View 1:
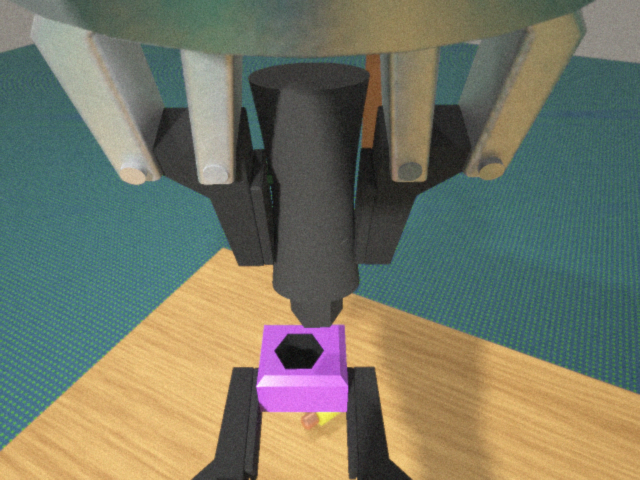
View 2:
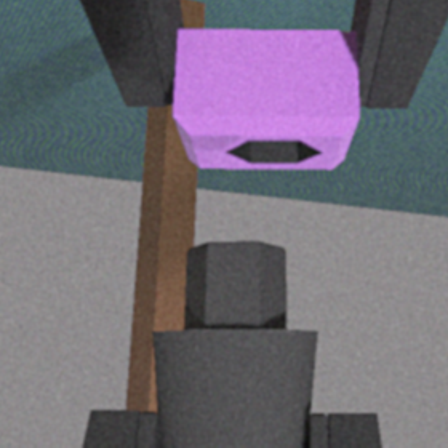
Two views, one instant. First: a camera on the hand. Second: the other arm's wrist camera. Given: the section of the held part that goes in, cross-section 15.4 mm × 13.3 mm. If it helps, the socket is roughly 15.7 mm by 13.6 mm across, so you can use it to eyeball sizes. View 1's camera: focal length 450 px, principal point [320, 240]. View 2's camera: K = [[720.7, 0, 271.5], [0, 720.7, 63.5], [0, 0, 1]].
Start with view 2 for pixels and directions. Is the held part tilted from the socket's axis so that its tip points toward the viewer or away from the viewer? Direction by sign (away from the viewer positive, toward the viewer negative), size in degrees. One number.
0
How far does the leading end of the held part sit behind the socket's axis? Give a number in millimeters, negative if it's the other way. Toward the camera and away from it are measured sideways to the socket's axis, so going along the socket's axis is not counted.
3.4
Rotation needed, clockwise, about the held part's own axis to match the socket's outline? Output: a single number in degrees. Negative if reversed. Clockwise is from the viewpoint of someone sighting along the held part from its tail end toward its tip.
1
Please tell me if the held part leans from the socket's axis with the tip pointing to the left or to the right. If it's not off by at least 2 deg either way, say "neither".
neither
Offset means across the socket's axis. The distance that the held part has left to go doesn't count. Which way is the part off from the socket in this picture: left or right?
left
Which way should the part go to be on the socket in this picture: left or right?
right
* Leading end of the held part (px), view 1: [317, 311]
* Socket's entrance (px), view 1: [299, 350]
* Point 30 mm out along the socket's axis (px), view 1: [295, 280]
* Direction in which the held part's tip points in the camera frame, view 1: [0.02, 0.78, 0.62]
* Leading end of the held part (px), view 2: [236, 247]
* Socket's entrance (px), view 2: [274, 152]
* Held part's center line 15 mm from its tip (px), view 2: [235, 352]
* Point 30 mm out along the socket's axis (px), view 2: [273, 358]
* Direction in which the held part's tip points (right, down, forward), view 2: [0.00, -0.92, 0.38]
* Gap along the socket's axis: 14.2 mm
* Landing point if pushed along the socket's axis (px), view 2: [238, 157]
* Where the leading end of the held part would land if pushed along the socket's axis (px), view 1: [317, 341]
